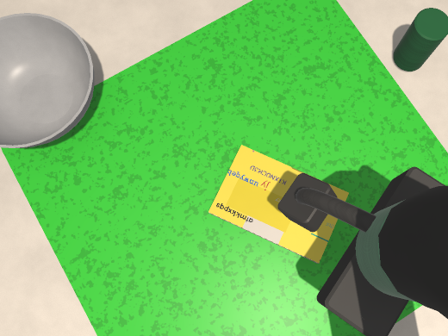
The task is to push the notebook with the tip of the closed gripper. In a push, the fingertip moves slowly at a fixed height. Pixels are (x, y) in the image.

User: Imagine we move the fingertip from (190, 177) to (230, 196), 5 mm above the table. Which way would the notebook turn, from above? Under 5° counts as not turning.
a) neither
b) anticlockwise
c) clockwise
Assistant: a
